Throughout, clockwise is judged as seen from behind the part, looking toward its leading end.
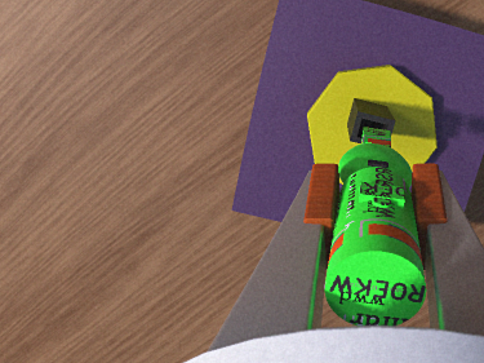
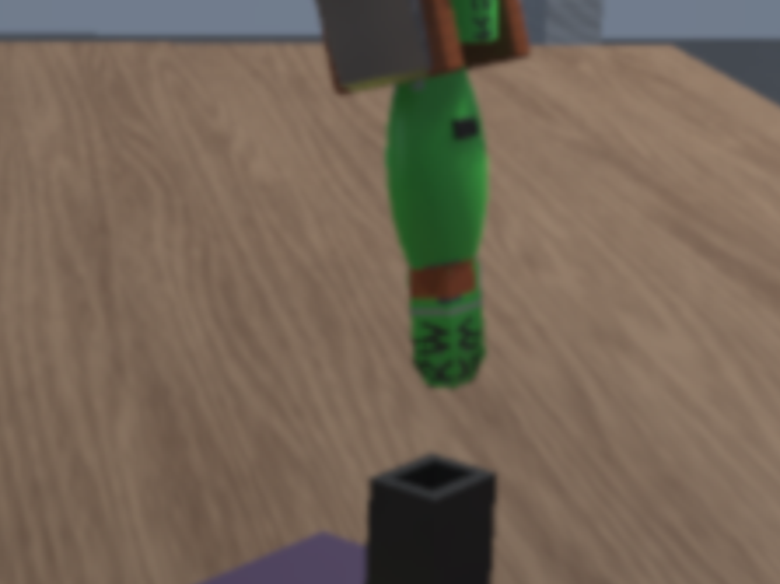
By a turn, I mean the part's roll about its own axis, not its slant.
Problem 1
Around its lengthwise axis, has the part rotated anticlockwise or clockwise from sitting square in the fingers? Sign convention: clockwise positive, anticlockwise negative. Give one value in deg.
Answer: +8.7
